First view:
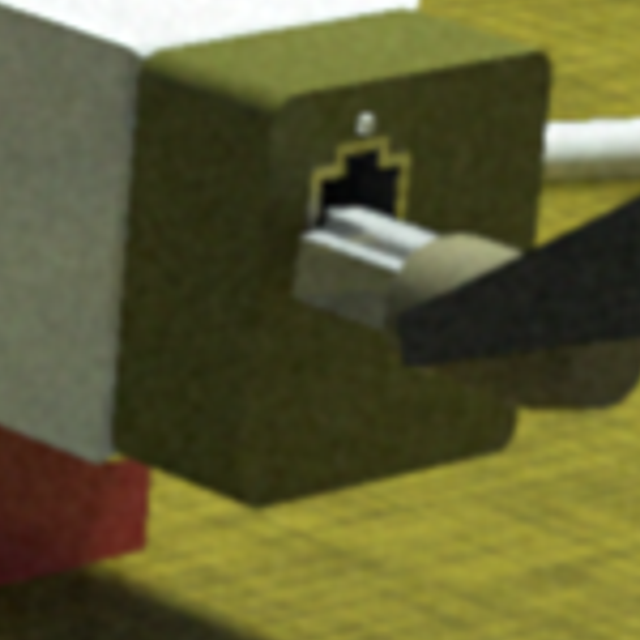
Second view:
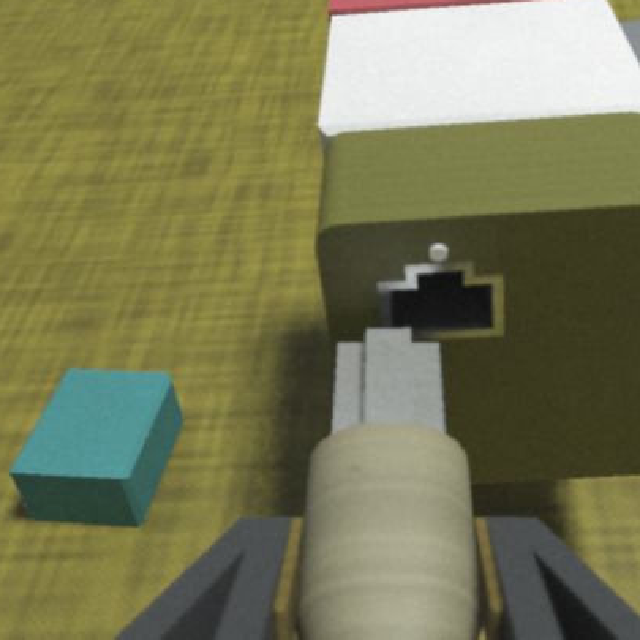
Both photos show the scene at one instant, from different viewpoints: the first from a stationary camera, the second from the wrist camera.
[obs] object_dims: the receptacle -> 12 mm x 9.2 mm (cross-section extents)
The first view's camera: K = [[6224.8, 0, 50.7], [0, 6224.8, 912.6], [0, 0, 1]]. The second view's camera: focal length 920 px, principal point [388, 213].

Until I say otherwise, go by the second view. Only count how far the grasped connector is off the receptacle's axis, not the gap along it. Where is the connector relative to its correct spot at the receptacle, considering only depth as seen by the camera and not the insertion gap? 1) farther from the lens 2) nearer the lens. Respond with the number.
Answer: 1
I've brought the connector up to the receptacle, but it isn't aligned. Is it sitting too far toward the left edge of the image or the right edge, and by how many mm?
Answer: The left edge, 6.5 mm
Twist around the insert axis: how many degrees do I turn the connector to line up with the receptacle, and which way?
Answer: 5°, counterclockwise
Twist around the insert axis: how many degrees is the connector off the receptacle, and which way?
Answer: 5°, clockwise
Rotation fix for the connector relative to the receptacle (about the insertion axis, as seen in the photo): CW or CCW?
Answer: CCW
